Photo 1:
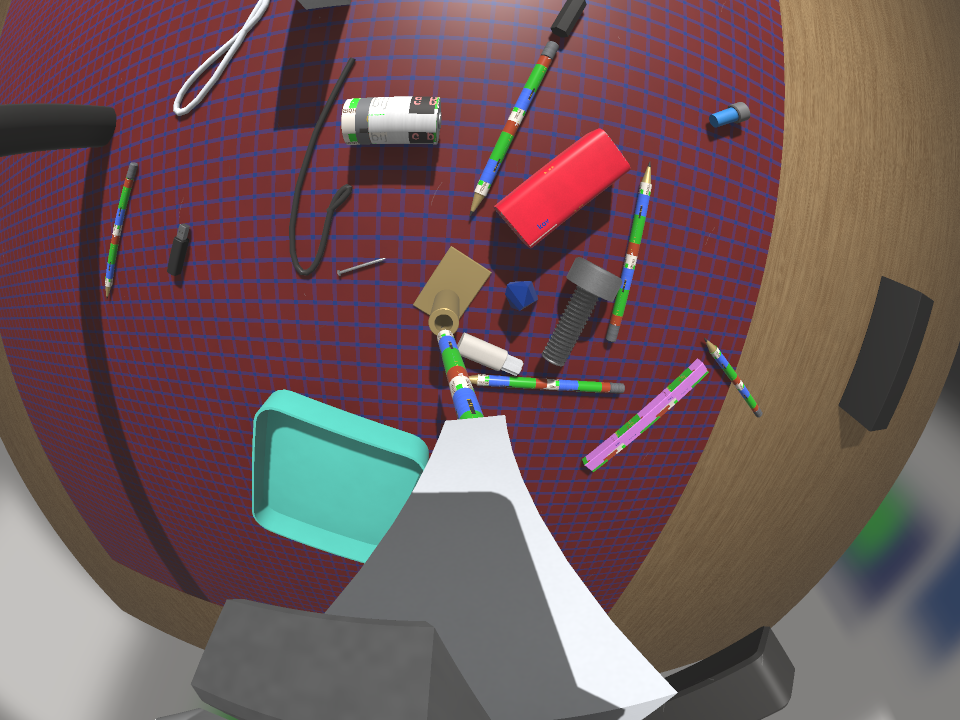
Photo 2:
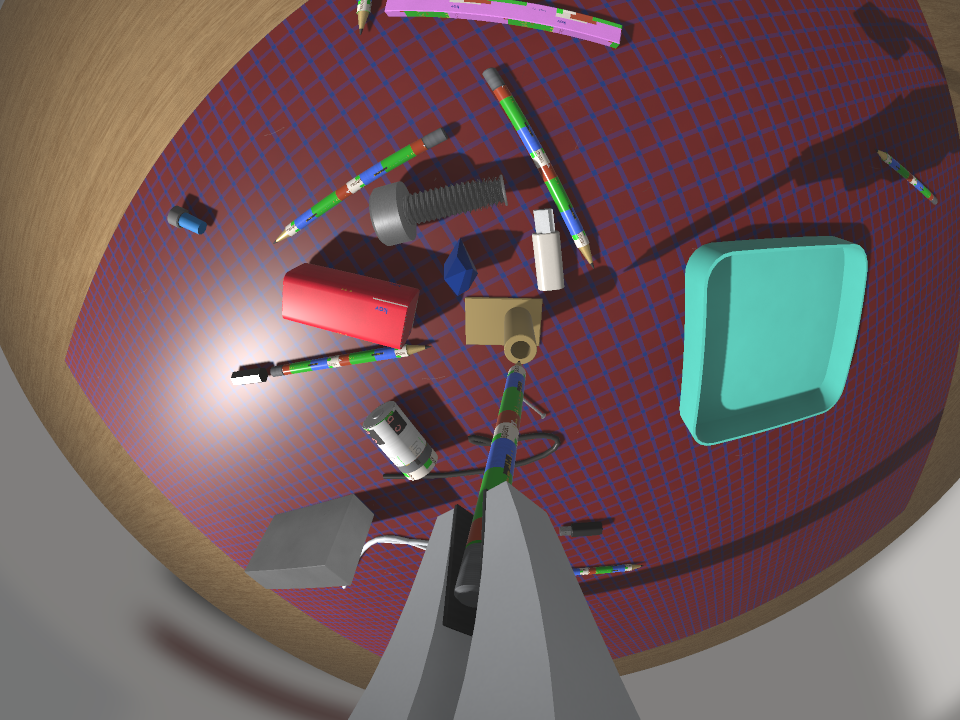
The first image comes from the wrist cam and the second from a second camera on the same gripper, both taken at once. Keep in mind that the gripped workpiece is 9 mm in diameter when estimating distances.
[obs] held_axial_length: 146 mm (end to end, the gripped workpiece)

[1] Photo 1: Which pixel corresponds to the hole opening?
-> (443, 323)
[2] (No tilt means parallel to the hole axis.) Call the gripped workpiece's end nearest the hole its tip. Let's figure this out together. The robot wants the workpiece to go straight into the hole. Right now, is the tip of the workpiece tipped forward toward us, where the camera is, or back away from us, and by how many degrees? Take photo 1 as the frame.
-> Back away from us, 2 degrees.
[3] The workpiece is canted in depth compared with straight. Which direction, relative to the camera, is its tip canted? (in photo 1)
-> Away from the camera
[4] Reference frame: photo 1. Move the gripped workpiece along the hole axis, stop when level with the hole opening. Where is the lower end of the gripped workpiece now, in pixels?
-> (443, 320)
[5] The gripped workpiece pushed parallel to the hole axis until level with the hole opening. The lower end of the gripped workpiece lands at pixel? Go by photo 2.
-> (518, 351)
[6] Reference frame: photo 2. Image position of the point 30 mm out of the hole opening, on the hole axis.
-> (522, 375)
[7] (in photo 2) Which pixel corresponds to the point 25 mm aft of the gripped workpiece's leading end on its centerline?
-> (516, 379)
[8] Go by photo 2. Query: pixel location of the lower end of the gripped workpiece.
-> (519, 361)
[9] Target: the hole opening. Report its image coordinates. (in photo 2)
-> (520, 350)
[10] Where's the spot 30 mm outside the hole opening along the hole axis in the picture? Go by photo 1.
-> (441, 341)
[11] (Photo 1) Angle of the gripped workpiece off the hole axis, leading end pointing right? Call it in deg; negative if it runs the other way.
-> -8
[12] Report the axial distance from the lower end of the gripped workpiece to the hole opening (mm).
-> 12.1
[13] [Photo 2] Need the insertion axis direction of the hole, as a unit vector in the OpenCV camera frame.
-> [0.06, -0.46, 0.89]
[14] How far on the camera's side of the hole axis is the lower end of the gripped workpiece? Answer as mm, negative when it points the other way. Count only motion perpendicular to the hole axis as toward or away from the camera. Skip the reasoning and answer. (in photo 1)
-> 1.6
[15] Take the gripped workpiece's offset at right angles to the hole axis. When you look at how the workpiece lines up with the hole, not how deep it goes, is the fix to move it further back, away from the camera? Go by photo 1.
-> Yes
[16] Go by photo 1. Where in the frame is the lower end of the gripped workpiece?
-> (442, 327)
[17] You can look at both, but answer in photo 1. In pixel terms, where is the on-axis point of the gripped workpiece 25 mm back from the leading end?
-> (446, 342)
